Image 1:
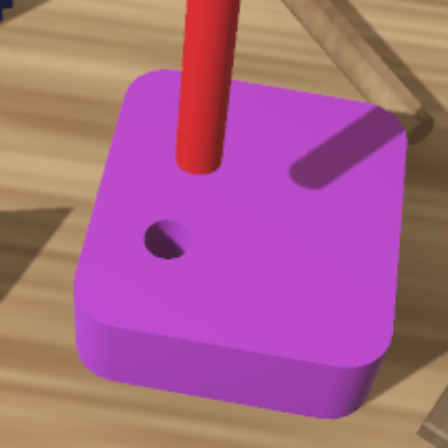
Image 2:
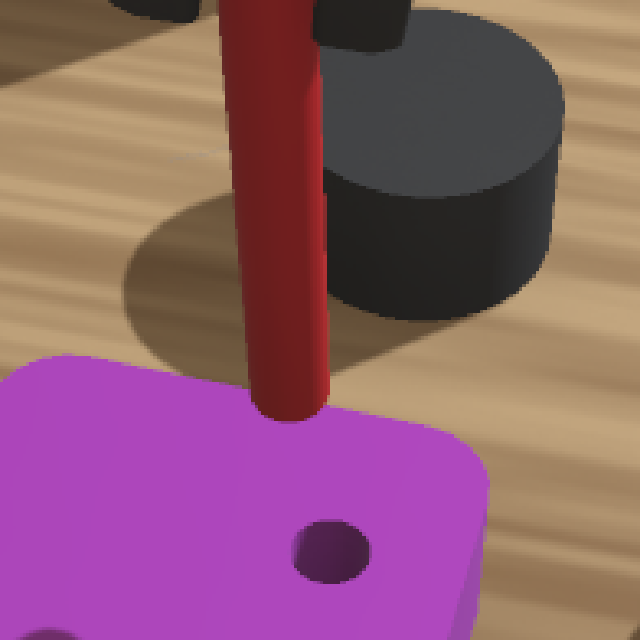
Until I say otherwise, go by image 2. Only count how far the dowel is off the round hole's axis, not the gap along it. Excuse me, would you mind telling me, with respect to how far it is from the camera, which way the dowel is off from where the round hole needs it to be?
Too far from the camera
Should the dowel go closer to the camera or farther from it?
Closer
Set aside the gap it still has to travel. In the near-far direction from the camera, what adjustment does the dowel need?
Move it nearer the camera.
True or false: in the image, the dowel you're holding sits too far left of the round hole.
True
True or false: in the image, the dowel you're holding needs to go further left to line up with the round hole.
False
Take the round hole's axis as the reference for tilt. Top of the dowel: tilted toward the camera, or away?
Toward
